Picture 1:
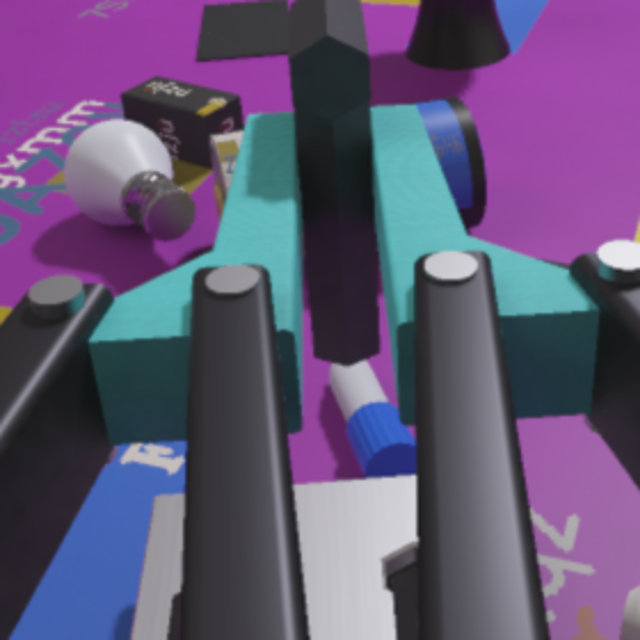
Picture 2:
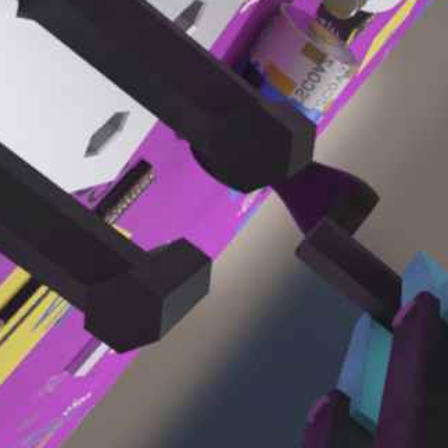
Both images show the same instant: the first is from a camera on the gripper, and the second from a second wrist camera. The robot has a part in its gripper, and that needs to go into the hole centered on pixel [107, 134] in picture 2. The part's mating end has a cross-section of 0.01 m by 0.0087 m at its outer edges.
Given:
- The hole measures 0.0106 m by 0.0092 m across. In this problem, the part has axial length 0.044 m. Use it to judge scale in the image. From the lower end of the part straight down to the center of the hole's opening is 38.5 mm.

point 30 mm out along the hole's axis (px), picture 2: (243, 240)
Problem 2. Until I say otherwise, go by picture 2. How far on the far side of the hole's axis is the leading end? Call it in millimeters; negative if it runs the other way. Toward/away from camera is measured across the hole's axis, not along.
1.6
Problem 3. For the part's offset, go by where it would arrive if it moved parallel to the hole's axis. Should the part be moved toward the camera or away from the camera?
toward the camera
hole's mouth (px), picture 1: (416, 570)
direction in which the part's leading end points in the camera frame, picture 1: [0.04, 0.85, 0.52]
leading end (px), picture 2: (308, 233)
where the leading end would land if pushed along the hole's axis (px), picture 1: (364, 554)
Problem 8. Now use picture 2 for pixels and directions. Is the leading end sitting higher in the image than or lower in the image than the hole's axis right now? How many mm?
higher, 8.4 mm
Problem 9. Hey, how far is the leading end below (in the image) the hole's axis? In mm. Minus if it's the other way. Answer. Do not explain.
-8.4
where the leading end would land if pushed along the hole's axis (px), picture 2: (140, 100)
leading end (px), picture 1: (346, 347)
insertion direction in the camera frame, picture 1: [0.06, 0.85, 0.52]
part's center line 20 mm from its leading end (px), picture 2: (389, 299)
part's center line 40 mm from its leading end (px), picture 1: (328, 57)
